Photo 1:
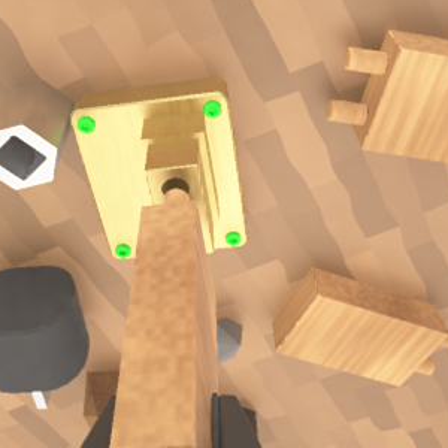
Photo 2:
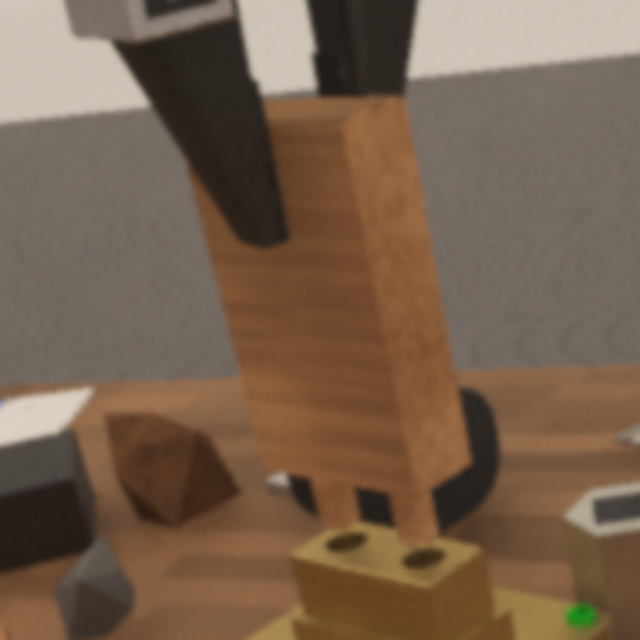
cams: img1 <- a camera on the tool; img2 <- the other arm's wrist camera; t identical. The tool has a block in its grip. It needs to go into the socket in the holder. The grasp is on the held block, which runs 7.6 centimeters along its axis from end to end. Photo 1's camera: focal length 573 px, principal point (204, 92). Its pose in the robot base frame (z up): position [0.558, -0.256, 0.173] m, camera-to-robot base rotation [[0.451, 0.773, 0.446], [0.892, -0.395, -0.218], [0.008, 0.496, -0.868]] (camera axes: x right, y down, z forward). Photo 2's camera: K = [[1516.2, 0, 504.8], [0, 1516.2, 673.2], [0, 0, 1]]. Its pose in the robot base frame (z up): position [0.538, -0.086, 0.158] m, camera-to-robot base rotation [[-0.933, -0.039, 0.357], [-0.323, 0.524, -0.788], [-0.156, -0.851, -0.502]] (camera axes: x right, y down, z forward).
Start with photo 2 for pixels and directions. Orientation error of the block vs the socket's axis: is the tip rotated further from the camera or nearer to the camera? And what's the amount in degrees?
0 degrees

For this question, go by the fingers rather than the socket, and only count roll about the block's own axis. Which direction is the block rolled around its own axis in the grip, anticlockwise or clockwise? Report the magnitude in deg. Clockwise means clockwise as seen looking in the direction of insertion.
8 degrees anticlockwise
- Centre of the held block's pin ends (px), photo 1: (181, 222)
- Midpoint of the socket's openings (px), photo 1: (180, 214)
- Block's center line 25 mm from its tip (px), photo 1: (179, 288)
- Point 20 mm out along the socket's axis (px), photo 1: (178, 262)
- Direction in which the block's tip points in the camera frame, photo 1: [-0.01, -0.49, 0.87]
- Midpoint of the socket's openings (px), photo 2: (384, 550)
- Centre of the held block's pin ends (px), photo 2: (379, 530)
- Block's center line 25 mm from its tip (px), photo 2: (351, 405)
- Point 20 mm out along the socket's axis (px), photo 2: (362, 452)
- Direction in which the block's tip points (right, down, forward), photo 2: [0.16, 0.85, 0.50]
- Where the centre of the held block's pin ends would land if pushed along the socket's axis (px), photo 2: (383, 551)
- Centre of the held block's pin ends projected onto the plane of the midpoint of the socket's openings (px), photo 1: (182, 213)
